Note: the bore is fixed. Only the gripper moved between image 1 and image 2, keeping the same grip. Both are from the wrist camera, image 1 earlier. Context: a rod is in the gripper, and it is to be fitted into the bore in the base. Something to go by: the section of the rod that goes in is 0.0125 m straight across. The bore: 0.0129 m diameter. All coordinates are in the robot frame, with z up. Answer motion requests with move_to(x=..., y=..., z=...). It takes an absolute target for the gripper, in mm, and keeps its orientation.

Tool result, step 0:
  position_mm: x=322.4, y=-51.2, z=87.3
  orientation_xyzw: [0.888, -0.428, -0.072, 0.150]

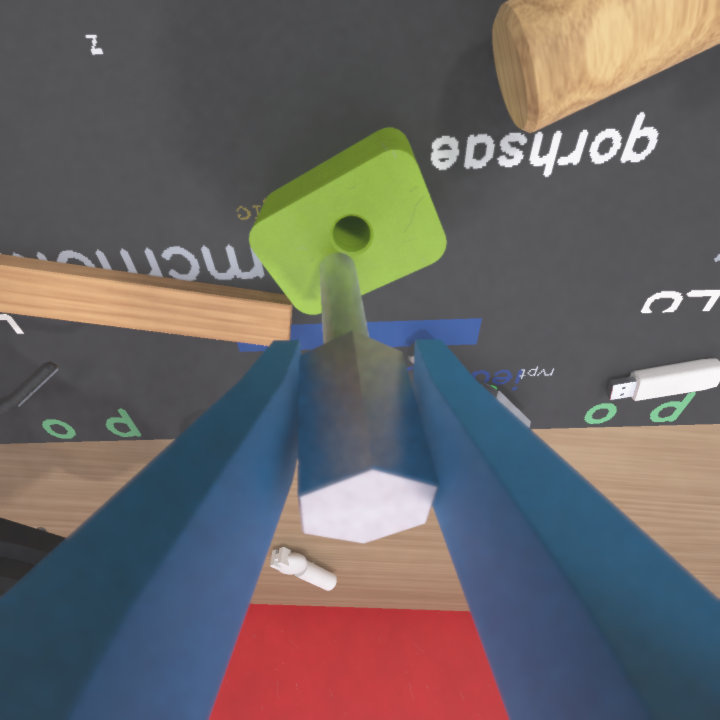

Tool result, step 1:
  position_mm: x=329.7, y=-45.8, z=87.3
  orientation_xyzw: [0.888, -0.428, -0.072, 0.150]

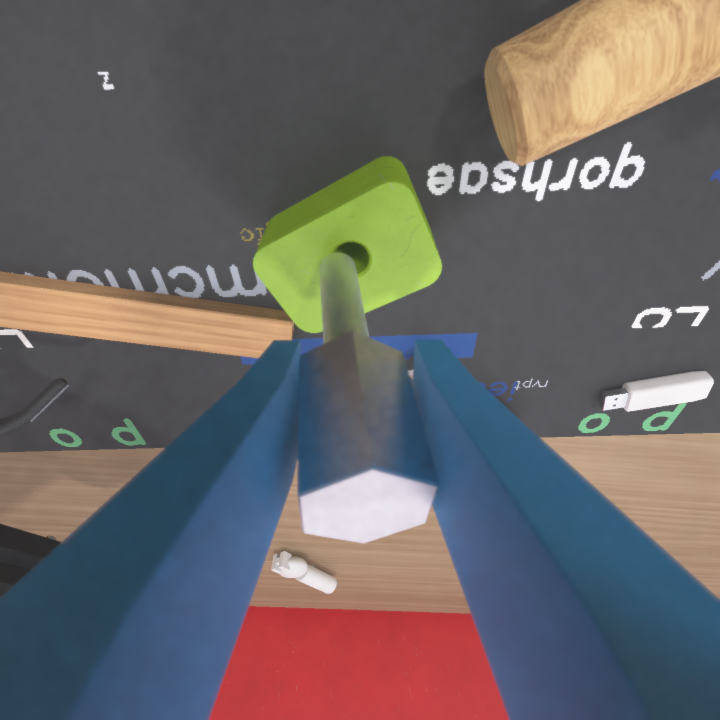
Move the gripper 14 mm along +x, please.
move_to(x=343.7, y=-45.8, z=87.3)
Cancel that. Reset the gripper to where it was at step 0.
move_to(x=322.4, y=-51.2, z=87.3)
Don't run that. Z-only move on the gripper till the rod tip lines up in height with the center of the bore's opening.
move_to(x=329.7, y=-45.8, z=84.2)
